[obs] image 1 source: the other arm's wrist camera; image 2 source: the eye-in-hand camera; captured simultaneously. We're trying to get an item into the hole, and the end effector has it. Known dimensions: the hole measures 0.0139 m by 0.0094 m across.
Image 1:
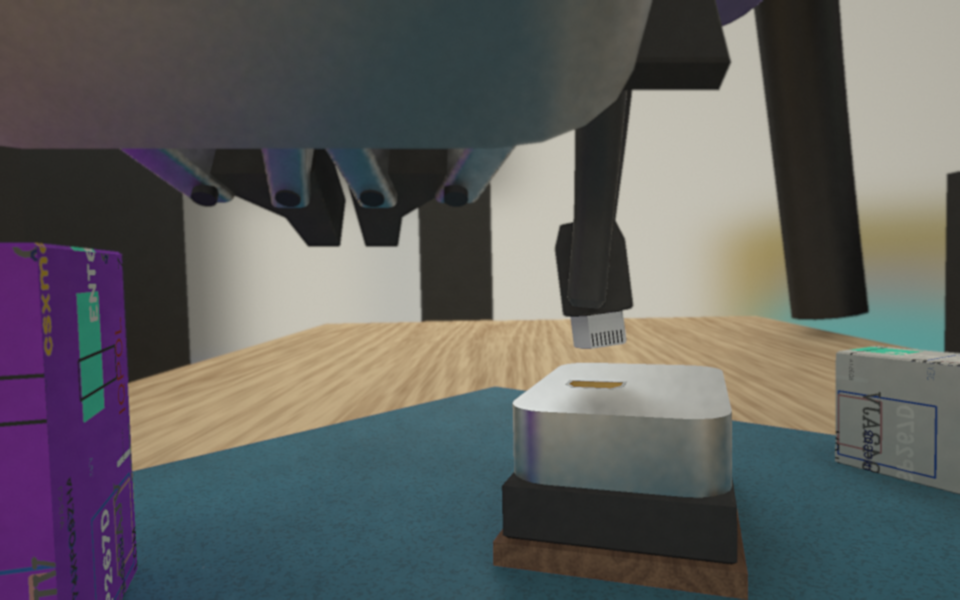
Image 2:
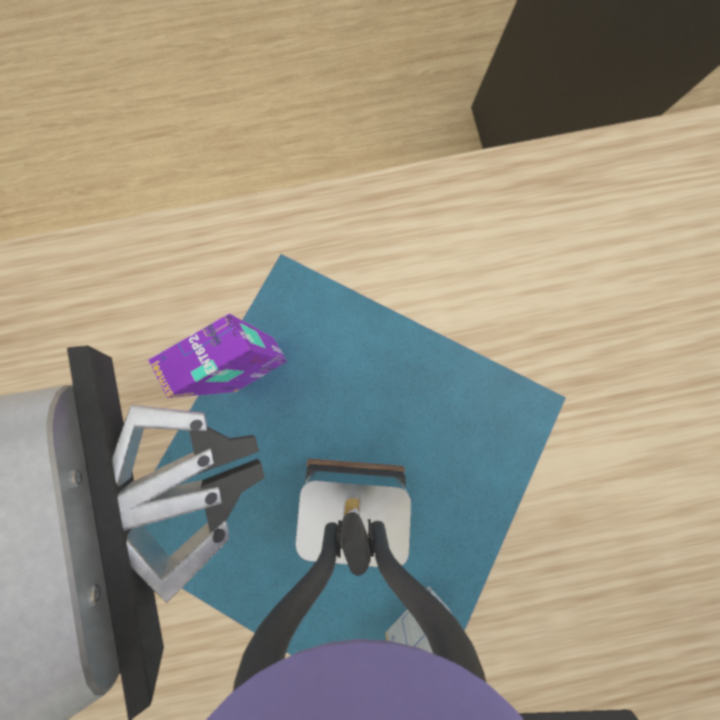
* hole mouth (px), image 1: (595, 384)
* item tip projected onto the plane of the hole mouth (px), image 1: (602, 383)
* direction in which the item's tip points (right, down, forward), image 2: [0.00, 0.21, 0.98]

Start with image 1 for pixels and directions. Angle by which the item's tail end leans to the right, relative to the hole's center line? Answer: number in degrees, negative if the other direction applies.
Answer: -6

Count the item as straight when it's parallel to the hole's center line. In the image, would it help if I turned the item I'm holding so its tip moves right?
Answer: No
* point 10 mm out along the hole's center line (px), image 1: (594, 347)

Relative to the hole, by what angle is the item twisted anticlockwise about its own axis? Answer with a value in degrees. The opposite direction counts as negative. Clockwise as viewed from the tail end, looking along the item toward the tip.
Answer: 28
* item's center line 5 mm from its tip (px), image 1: (600, 326)
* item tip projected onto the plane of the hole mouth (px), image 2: (354, 512)
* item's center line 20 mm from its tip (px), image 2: (355, 540)
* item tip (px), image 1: (602, 345)
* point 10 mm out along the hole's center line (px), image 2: (351, 518)
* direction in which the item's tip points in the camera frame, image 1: [0.13, 0.99, 0.02]

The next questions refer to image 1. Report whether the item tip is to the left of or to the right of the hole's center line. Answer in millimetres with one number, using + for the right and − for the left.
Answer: 2.1

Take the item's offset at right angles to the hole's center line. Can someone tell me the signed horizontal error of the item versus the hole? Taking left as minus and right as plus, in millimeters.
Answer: +2.1 mm
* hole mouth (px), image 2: (351, 509)

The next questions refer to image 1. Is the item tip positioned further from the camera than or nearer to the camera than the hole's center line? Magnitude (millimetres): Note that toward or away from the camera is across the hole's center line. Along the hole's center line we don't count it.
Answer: further, 1.6 mm
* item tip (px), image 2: (354, 522)

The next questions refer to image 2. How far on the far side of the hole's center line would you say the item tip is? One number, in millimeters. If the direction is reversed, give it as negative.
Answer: 2.0

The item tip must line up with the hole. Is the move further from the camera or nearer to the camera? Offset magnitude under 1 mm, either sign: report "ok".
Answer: nearer

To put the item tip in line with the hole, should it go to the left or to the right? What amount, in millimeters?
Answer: left, 1.8 mm
